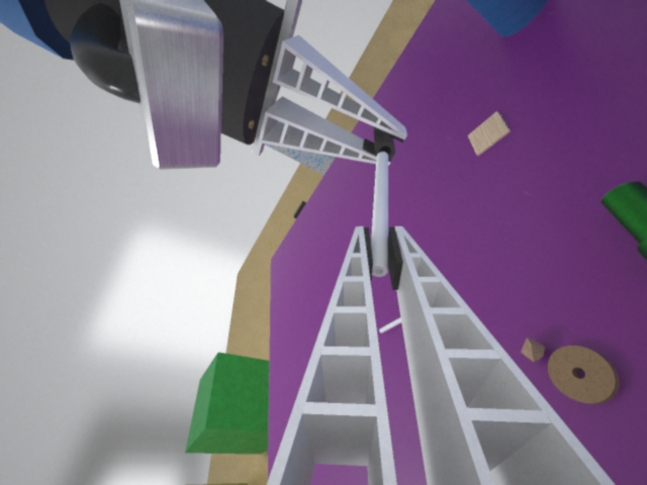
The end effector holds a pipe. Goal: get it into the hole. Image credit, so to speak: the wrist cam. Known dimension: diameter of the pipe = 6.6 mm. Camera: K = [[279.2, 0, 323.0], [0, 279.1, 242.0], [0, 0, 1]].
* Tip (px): (382, 157)
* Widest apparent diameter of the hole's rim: 12 px
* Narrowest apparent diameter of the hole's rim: 11 px
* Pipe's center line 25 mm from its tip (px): (381, 181)
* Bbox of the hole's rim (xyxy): [379, 145, 391, 157]
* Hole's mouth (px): (385, 151)
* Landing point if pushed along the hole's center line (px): (381, 151)
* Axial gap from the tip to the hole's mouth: 8 mm
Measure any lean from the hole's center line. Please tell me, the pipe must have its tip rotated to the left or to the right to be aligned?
To the left.
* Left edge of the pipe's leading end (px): (376, 158)
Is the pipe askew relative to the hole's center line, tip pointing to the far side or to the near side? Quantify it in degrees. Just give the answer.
3 deg to the near side
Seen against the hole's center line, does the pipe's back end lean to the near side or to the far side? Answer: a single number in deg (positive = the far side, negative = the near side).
3
